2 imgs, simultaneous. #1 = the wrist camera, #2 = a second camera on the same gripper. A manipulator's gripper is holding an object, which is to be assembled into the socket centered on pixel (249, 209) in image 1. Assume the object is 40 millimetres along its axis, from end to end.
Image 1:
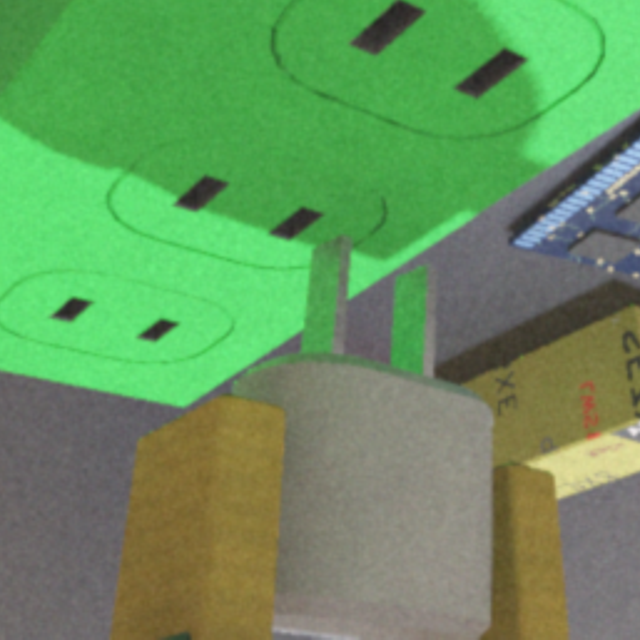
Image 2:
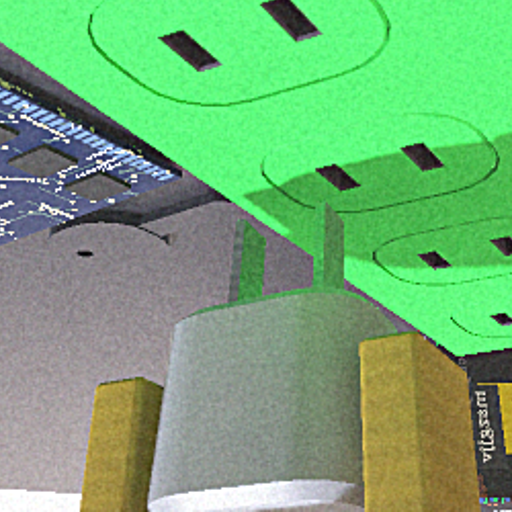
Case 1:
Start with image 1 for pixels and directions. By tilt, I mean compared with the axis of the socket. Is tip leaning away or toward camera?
toward
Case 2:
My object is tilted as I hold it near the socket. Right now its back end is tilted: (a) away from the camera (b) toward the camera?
a
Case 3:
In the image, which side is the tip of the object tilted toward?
Right
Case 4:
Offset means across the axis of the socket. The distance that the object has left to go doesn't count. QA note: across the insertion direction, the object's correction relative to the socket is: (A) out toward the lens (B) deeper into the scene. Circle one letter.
A
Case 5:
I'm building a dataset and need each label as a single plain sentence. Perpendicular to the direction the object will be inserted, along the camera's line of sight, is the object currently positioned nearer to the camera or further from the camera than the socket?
It is positioned further from the camera.
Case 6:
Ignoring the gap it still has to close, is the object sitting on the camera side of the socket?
No
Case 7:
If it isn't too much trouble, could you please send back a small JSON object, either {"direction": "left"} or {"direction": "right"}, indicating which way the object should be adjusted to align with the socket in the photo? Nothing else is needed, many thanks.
{"direction": "left"}
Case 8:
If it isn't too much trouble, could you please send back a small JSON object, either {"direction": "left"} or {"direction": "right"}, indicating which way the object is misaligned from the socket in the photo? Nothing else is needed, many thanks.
{"direction": "right"}
